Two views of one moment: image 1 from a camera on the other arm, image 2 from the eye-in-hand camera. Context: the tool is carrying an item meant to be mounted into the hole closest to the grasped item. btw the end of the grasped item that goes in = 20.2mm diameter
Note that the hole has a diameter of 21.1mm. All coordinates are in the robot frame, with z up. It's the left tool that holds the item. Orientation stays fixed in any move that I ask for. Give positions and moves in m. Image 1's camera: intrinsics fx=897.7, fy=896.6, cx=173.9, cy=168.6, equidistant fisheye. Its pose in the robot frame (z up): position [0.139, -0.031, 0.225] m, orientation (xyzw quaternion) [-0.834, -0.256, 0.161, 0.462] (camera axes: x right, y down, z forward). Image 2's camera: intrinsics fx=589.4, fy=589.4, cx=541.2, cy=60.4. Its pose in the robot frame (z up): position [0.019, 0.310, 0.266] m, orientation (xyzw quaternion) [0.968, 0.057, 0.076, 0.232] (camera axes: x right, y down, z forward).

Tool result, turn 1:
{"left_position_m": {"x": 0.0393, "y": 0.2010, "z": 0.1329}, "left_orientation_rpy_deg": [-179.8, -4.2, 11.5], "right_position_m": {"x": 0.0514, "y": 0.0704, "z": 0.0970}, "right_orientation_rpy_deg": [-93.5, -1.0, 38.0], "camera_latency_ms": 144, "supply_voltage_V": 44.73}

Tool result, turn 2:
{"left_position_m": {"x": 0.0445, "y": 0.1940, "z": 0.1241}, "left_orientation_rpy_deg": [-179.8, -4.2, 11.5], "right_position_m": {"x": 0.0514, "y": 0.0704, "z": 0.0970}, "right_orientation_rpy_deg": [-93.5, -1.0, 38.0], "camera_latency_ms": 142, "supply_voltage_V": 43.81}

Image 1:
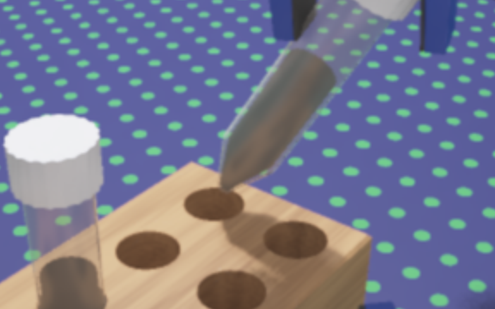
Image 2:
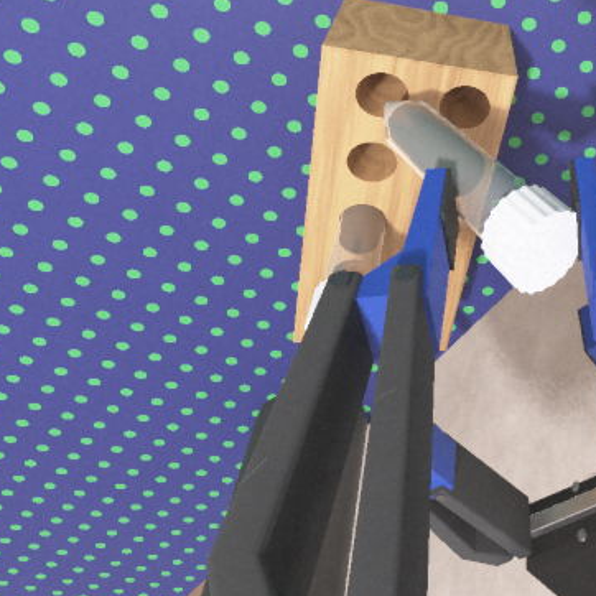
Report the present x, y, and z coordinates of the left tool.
{"x": 0.0445, "y": 0.1940, "z": 0.1241}
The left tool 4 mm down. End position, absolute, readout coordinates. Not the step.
{"x": 0.0445, "y": 0.1940, "z": 0.1201}
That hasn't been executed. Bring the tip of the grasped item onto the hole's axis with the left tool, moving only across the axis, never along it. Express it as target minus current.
{"x": -0.0040, "y": 0.0001, "z": 0.0000}
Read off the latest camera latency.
142 ms
